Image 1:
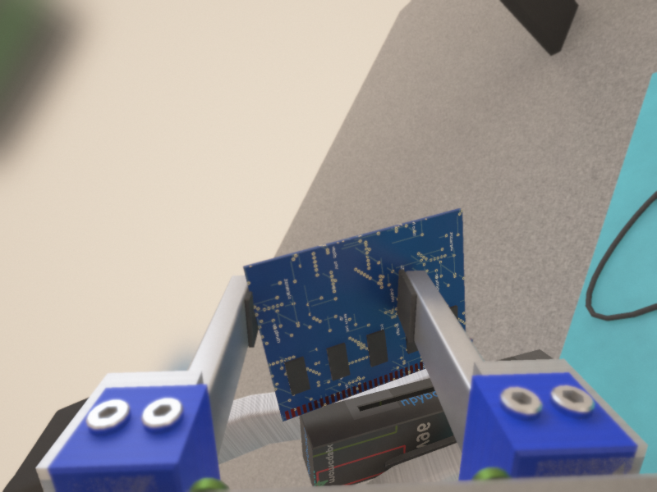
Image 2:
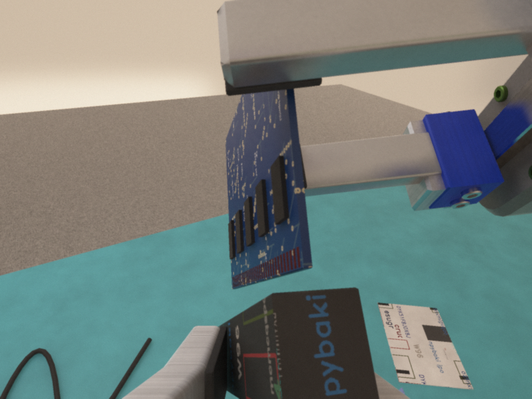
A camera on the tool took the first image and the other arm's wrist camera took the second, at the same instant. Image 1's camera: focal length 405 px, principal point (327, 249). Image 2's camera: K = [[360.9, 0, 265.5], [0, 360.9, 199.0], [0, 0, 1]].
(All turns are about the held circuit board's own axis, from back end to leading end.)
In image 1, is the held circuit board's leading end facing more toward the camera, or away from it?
Away
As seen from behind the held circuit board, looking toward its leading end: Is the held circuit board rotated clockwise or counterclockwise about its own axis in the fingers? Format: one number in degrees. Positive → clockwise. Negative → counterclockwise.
-16.9
